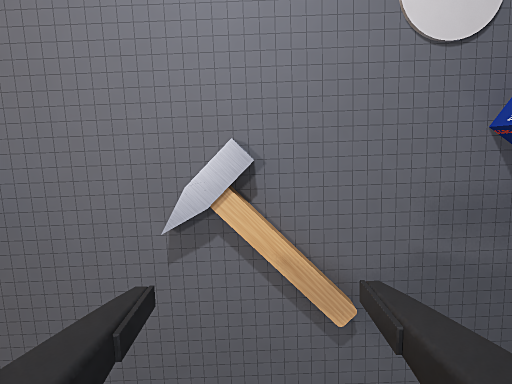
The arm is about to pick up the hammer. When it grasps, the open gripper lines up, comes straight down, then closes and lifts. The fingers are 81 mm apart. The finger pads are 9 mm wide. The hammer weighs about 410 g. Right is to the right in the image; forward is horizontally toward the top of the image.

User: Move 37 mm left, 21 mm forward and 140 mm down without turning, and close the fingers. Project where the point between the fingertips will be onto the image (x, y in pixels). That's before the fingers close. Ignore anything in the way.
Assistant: (210, 192)

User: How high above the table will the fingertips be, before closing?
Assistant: 21 mm

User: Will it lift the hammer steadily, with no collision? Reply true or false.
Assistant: true

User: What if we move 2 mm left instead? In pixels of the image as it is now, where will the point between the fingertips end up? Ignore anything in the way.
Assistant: (252, 292)

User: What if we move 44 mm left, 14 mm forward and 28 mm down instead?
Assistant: (165, 238)

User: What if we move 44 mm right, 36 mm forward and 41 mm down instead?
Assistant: (343, 189)

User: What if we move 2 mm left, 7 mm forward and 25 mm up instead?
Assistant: (251, 307)
